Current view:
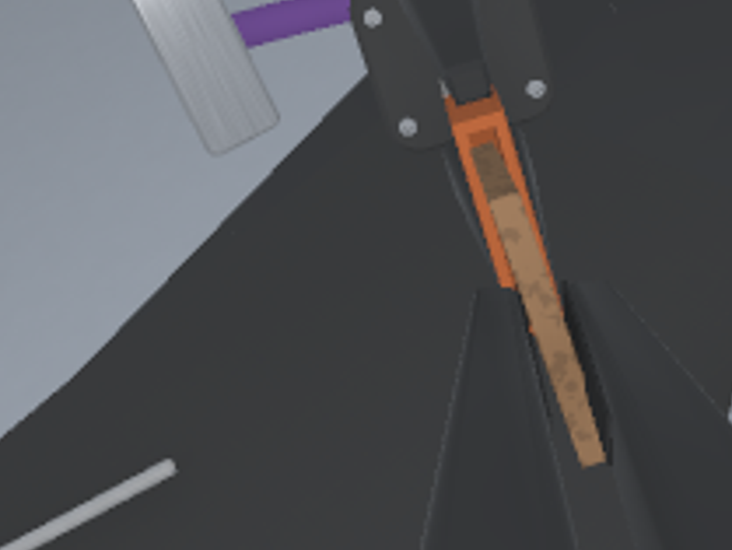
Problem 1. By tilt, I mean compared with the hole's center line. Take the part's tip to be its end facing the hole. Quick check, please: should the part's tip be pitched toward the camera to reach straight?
Yes
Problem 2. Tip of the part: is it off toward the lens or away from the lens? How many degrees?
Away from the lens, 10.8°
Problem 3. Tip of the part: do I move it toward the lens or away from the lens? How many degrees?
Toward the lens, 10.8°
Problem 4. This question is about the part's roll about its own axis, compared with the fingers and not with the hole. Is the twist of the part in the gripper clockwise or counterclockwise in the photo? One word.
counterclockwise
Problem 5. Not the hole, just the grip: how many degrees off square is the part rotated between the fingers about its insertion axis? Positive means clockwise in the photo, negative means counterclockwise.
-14.7°
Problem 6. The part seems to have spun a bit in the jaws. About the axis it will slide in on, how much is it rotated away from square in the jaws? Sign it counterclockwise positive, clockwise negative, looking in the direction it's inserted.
14.7°
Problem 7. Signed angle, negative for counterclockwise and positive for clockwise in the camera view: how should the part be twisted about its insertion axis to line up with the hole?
2.3°
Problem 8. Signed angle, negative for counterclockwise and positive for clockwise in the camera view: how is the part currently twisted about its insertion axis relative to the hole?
-2.3°
